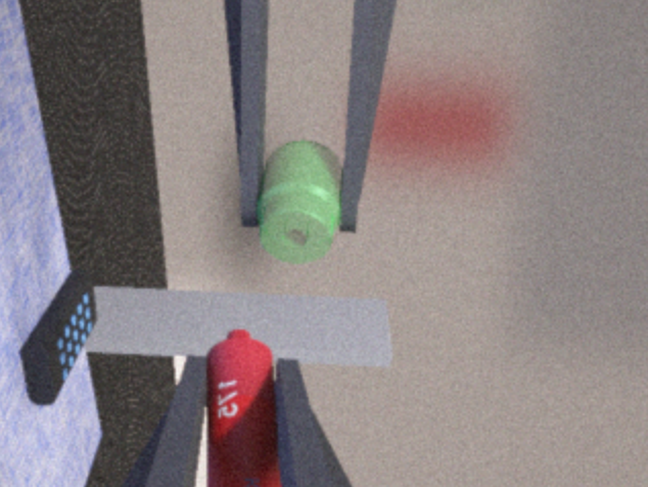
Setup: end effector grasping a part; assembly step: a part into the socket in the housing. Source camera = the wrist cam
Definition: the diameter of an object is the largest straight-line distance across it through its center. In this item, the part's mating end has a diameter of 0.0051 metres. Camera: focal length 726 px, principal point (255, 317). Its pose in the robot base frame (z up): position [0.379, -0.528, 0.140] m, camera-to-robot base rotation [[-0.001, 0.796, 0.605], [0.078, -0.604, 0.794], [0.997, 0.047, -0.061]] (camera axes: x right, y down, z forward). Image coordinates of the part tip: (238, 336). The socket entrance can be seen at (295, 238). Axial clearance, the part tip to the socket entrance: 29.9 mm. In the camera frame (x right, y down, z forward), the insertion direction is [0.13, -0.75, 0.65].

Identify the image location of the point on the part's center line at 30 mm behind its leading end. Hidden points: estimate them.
(243, 465)

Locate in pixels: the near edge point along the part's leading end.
(239, 328)

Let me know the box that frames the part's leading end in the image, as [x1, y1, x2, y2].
[226, 328, 250, 344]

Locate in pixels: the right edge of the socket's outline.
(307, 240)

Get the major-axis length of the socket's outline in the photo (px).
24 px

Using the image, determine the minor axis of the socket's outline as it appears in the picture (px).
18 px

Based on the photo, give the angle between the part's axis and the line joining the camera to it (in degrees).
51 deg

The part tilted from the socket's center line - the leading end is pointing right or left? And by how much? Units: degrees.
left, 10 deg

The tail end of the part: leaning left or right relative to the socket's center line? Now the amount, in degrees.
right, 10 deg

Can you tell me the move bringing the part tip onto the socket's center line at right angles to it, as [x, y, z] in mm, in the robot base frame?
[-0.6, -0.6, 9.0]

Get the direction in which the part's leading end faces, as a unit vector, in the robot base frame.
[-0.20, 0.97, -0.12]

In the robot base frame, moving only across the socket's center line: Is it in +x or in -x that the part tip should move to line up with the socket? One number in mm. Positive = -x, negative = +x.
0.6

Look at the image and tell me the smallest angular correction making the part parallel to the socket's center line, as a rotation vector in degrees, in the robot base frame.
[10, 2, 0]

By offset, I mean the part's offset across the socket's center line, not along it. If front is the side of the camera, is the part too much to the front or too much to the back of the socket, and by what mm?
Too much to the back, 1.7 mm.

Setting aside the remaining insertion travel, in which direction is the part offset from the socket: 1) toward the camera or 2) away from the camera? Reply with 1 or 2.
2
